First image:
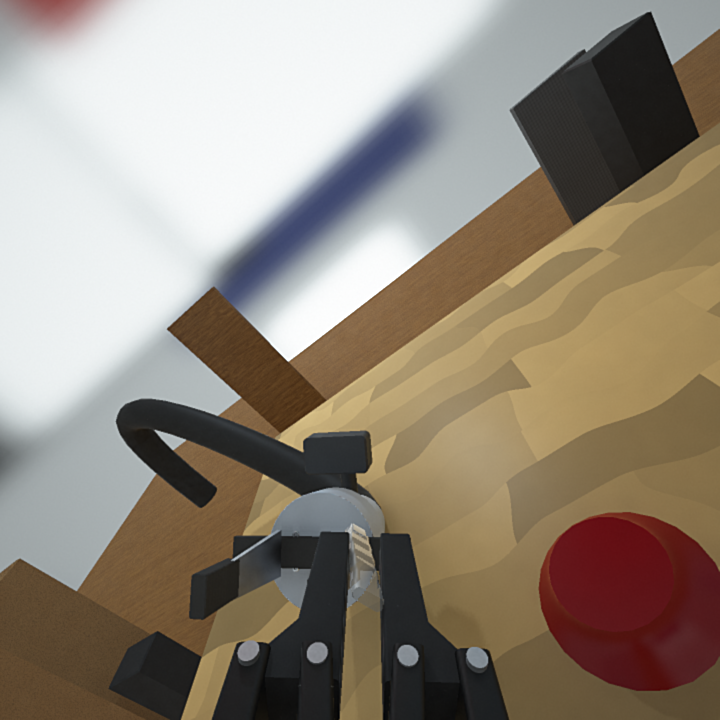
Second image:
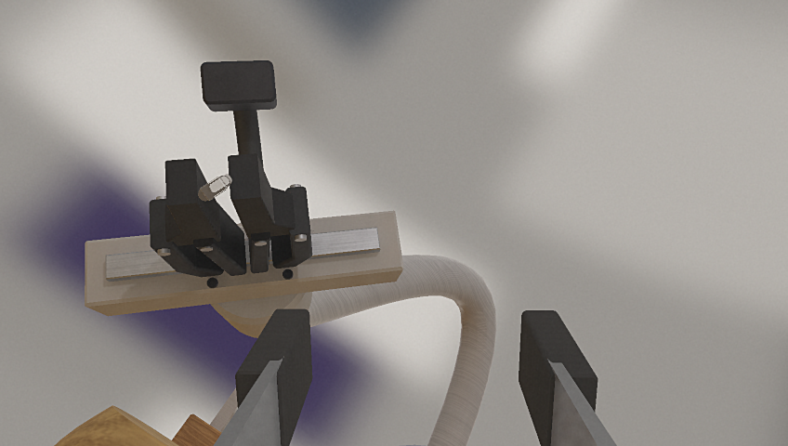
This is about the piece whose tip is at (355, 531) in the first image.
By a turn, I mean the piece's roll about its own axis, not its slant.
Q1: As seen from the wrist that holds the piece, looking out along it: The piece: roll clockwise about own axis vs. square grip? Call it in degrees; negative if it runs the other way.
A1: 29
